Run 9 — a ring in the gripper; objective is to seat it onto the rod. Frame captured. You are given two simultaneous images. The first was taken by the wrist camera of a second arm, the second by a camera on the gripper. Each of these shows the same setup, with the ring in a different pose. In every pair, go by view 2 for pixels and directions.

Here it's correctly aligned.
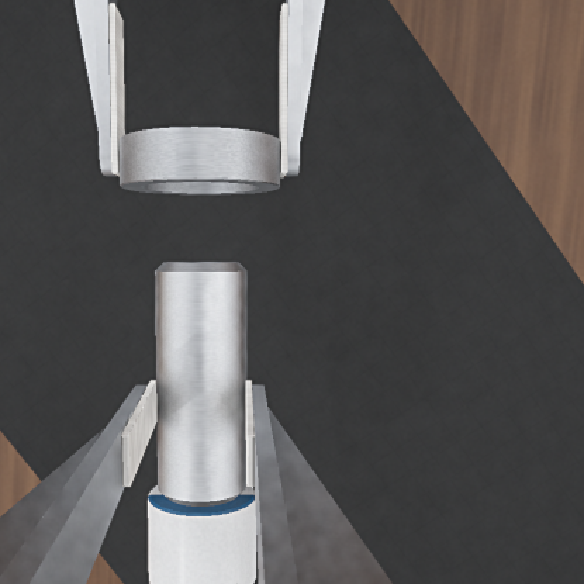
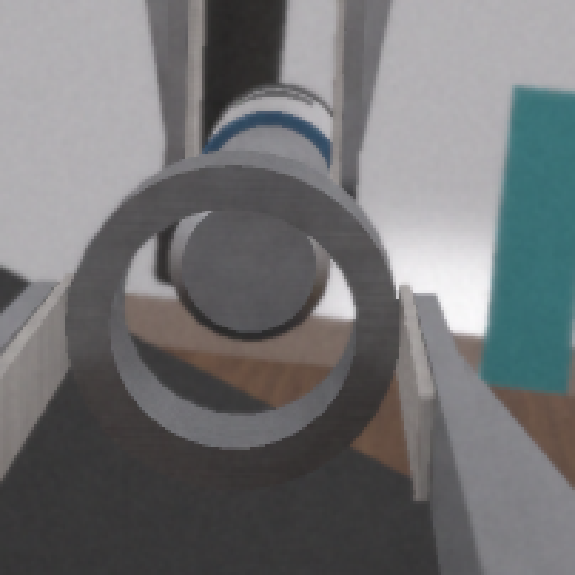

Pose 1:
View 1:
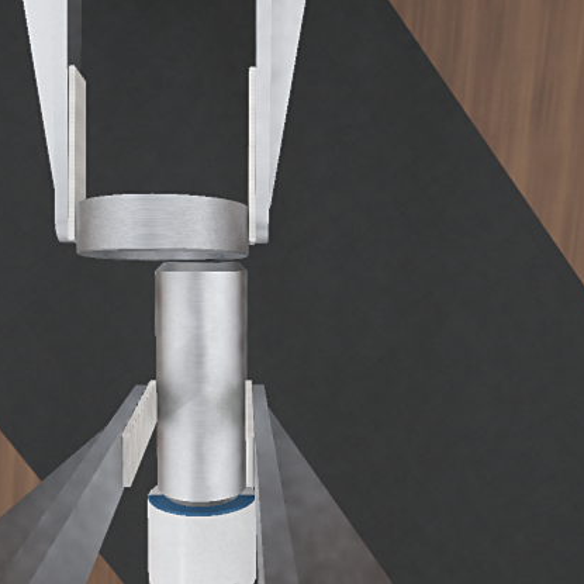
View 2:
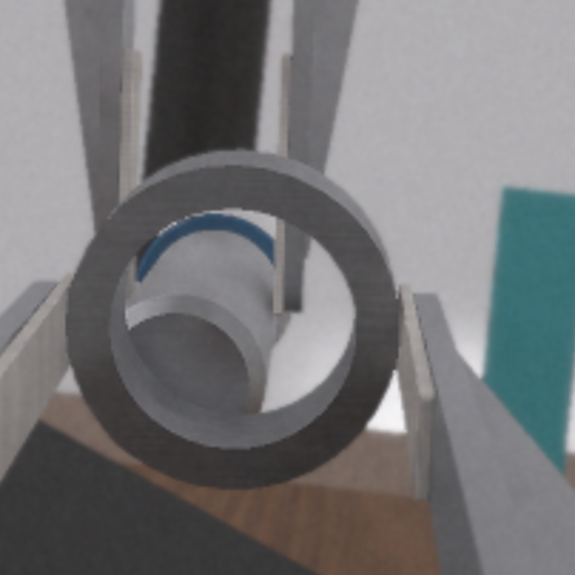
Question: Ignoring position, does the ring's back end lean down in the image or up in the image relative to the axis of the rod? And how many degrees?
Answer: 4° down
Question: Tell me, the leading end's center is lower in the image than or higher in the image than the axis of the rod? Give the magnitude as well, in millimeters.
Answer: 11 mm higher
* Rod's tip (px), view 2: (175, 386)
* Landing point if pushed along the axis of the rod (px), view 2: (240, 301)

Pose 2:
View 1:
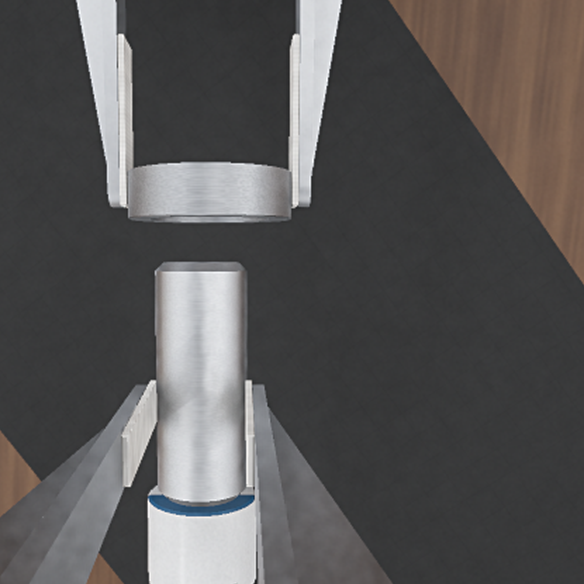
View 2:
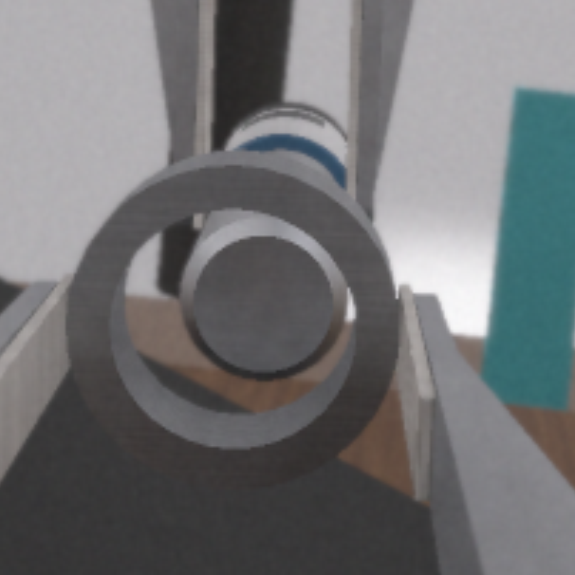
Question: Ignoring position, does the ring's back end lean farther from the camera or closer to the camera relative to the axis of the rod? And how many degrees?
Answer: 0°
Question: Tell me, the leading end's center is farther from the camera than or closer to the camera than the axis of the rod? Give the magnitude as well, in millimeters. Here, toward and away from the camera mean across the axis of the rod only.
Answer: 2 mm closer
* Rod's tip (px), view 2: (263, 304)
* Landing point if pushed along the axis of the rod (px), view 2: (245, 281)
